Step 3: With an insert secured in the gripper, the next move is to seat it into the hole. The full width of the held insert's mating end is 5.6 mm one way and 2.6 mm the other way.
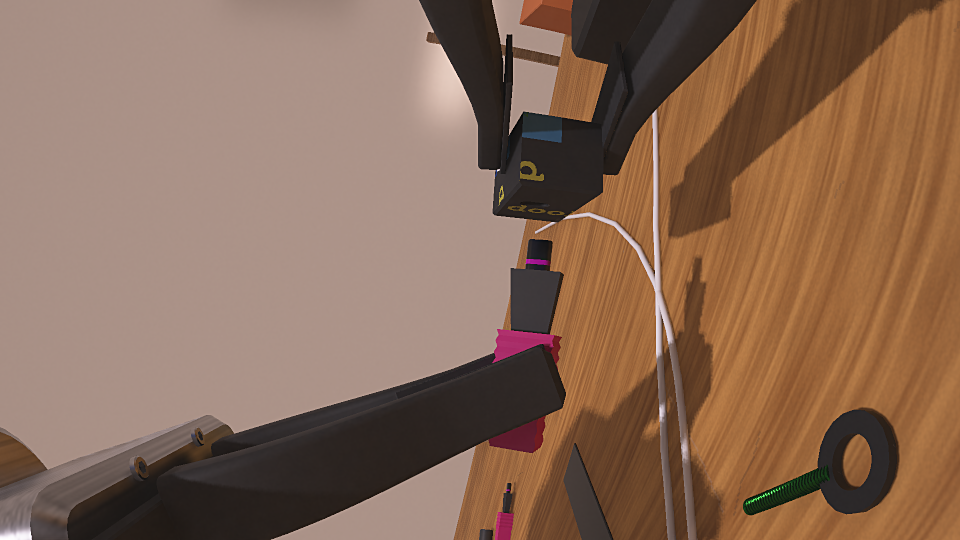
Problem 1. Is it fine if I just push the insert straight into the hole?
No. Swing the insert's rear end 3° right, pivoting on its tip. Twist it 28° clockwise, as seen from its rear end. Shift the insert 1.8 mm left and 1.0 mm away from the camera. Then guide it straight in.
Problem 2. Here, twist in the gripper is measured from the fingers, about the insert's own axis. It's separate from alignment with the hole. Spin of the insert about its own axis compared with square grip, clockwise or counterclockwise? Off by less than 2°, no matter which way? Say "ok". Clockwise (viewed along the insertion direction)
counterclockwise
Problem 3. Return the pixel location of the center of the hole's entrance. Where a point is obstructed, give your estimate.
(534, 204)
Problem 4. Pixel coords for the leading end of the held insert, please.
(540, 240)
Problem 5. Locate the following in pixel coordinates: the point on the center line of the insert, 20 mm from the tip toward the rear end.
(530, 330)
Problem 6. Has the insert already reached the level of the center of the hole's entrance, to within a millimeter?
no
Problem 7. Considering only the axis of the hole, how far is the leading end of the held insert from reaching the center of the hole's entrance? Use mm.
8.5 mm
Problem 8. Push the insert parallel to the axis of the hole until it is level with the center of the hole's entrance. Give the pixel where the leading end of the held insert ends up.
(542, 203)
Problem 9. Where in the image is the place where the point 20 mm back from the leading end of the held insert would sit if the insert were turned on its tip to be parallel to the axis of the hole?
(535, 330)
